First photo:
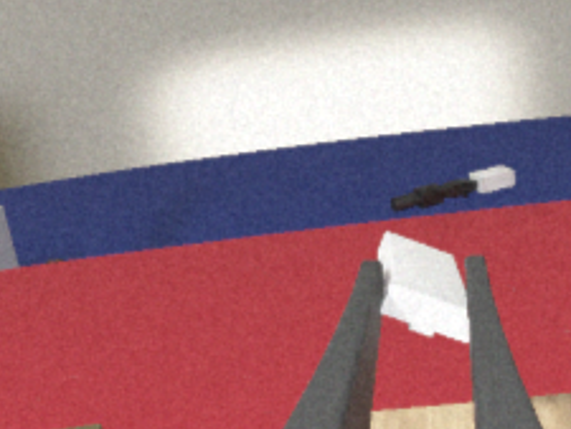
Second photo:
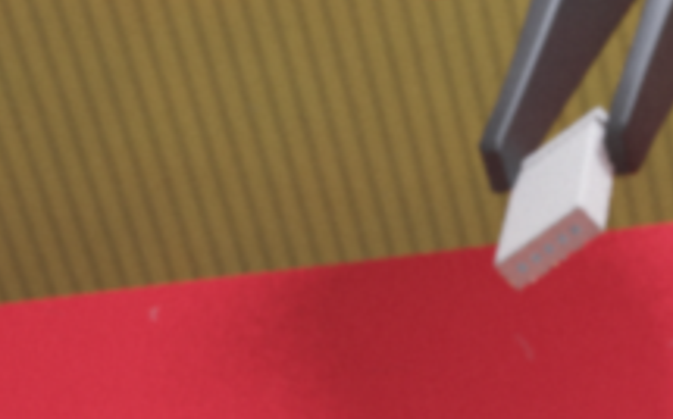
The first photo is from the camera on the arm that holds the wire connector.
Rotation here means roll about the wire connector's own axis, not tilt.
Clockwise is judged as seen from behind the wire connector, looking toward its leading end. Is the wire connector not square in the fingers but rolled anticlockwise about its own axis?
No
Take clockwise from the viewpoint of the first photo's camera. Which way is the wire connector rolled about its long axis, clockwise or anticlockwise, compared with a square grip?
Clockwise
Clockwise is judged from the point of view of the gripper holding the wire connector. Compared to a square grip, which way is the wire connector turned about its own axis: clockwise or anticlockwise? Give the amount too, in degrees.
Clockwise, 26°
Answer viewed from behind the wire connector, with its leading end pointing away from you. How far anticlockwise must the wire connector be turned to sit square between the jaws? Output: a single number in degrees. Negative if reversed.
26
